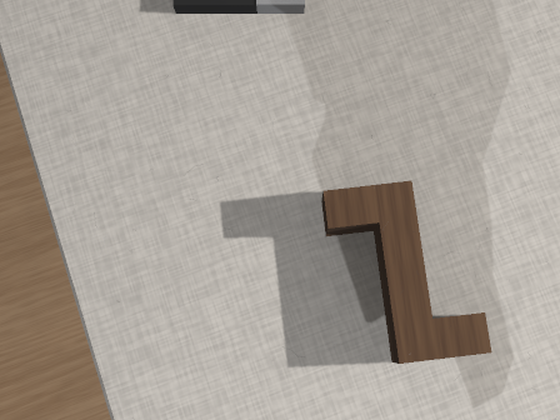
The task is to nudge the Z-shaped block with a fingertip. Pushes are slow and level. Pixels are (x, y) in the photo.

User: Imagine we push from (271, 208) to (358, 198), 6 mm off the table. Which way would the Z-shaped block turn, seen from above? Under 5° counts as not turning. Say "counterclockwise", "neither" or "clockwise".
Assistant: clockwise

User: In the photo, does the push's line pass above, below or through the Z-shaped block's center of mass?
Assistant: Above it

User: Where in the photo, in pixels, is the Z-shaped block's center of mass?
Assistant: (401, 272)

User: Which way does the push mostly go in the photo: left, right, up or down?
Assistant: right
